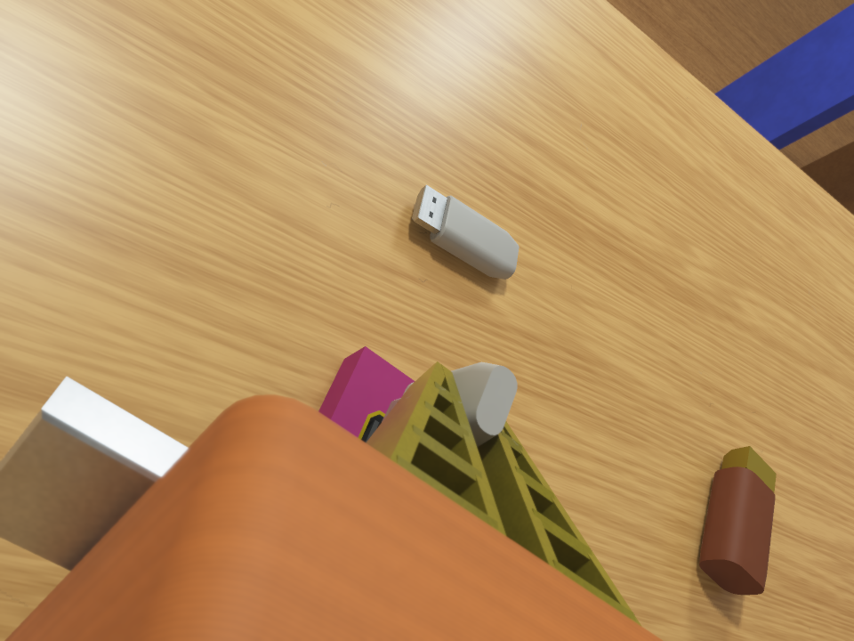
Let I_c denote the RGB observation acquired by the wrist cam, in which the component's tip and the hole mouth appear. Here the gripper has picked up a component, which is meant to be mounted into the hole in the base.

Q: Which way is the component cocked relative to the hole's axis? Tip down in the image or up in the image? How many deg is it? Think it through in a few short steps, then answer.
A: Tip at [389, 423]
30 mm back along its center line: [465, 406]
If it were straight, that would be at [467, 392]
The difference has a component of 12.8 px down in the image
At about 4.89 px/mm, that's 12.8 / 4.89 = 2.6 mm
Its tail end leans asin(2.6 / 30) = 5° that way, so its tip points up in the image
Answer: Up, 5°
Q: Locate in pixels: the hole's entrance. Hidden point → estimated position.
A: [370, 439]
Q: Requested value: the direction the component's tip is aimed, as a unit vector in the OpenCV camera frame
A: [-0.56, 0.24, 0.79]
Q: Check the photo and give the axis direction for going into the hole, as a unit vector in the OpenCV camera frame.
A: [-0.57, 0.33, 0.75]
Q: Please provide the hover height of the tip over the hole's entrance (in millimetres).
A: 9.6 mm
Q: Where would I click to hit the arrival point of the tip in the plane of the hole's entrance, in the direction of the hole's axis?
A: [369, 431]
